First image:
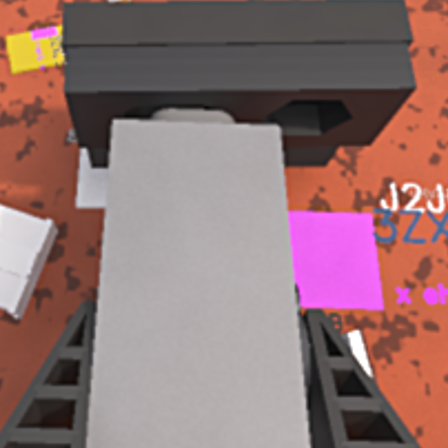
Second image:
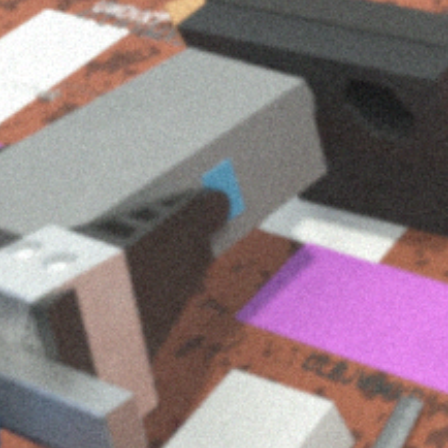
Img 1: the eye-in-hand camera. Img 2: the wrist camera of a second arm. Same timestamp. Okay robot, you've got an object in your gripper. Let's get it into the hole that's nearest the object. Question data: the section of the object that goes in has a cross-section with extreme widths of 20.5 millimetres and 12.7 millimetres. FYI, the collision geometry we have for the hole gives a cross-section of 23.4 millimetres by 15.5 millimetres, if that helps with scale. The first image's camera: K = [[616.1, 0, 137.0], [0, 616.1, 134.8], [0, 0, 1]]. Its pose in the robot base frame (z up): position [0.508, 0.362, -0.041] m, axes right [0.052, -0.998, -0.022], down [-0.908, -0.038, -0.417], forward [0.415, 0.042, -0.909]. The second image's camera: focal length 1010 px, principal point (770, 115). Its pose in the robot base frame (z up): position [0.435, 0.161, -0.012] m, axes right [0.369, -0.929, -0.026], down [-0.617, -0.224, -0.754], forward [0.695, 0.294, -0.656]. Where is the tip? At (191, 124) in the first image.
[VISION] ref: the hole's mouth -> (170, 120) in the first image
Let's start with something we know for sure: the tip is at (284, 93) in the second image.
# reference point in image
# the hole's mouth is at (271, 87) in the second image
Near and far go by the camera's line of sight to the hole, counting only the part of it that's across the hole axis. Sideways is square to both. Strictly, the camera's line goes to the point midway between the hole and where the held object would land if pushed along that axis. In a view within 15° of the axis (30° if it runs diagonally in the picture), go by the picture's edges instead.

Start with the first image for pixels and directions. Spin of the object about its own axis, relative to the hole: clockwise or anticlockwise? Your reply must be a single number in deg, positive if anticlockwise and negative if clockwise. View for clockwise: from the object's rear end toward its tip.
-1.2
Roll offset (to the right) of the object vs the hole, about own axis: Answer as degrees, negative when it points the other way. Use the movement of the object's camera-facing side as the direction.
1.2
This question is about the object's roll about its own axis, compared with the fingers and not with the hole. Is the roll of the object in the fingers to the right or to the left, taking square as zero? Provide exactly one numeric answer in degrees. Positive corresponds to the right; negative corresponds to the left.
0.1
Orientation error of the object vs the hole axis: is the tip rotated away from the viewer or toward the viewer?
away
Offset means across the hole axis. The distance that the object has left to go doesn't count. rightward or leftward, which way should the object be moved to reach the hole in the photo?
leftward
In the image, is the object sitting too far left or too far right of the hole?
Right
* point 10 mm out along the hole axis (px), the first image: (171, 158)
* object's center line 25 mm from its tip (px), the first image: (191, 218)
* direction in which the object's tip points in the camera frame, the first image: [0.05, -0.84, 0.54]
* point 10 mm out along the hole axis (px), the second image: (245, 111)
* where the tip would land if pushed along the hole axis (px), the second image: (287, 90)
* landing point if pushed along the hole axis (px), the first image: (191, 119)
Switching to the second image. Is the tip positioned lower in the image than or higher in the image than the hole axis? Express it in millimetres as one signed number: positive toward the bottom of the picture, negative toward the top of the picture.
3.2
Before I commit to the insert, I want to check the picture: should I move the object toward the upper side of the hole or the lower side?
Move it toward the upper side in the picture.
